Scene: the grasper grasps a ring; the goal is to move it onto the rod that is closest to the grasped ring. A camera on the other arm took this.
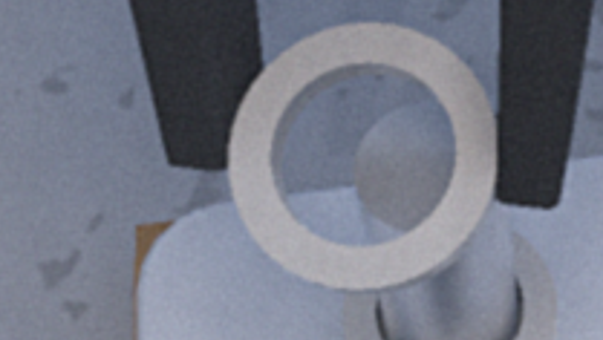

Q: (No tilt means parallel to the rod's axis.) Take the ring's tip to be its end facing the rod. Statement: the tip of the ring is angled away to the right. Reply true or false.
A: true
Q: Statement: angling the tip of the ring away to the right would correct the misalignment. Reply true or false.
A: false
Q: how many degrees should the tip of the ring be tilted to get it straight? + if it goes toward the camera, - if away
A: +19.2°
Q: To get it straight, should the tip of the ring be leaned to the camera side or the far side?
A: Lean it 19.2° to the camera side.
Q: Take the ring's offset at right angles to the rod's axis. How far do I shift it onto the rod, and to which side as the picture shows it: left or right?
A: 5 mm to the right
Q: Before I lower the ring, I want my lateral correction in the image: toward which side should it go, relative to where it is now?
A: The right.
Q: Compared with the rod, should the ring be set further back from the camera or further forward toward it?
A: Further back
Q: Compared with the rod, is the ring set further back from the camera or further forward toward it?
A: Further forward
